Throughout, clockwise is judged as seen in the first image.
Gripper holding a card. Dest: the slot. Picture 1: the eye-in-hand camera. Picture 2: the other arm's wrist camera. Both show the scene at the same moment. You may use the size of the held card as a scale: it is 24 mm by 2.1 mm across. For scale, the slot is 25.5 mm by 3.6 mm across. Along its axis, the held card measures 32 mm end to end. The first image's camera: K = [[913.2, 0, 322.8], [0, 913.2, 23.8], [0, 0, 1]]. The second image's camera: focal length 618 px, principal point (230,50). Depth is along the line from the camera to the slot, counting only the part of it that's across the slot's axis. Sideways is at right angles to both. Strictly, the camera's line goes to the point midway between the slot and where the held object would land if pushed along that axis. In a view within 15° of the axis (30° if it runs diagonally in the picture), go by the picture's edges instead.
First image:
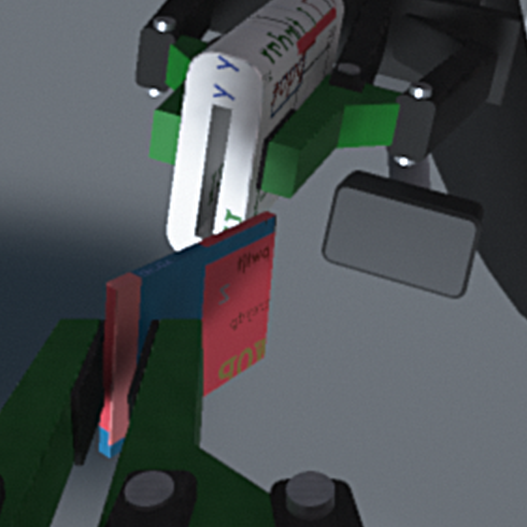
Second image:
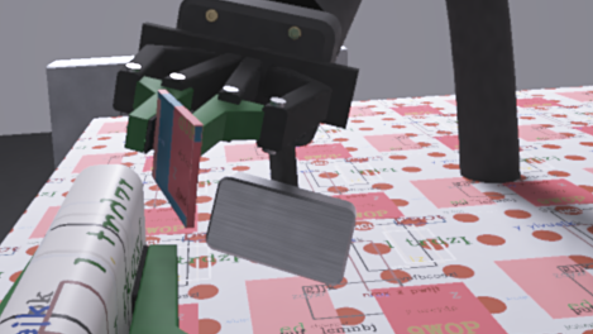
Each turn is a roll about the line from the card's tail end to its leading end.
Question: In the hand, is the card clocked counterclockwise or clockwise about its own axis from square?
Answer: Clockwise
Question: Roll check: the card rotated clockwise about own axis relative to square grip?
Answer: Yes
